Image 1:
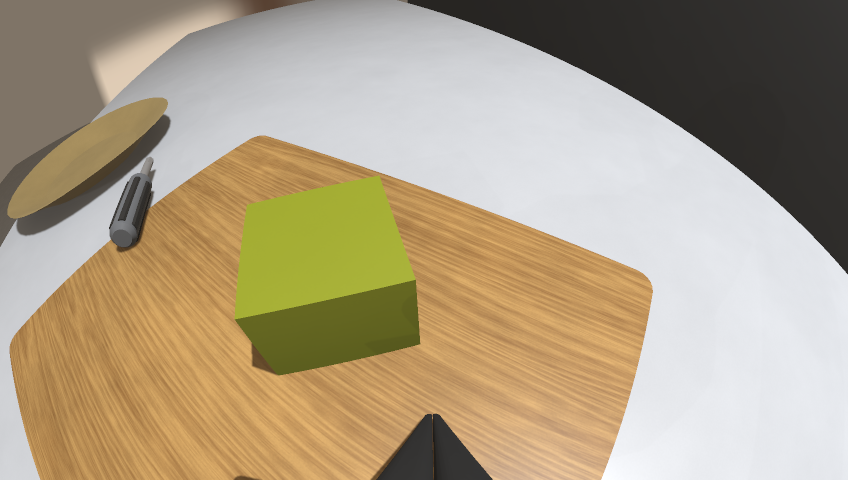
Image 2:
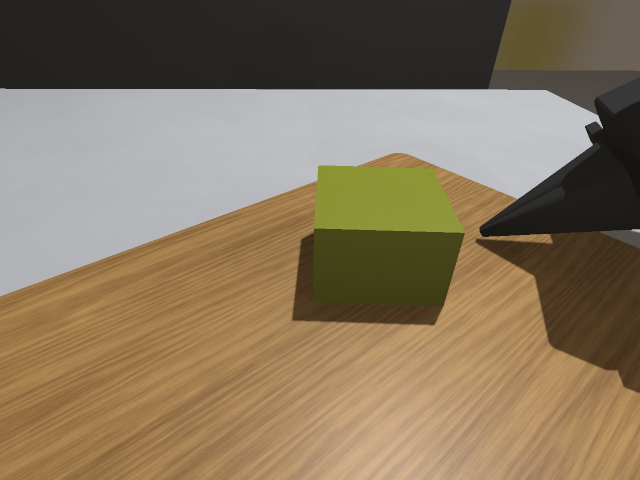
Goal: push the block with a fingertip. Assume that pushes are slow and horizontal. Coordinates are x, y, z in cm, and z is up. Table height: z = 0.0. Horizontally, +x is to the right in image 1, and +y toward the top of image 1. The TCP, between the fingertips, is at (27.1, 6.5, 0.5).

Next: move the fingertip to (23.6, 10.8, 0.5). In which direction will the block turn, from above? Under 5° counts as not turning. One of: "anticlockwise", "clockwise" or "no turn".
no turn
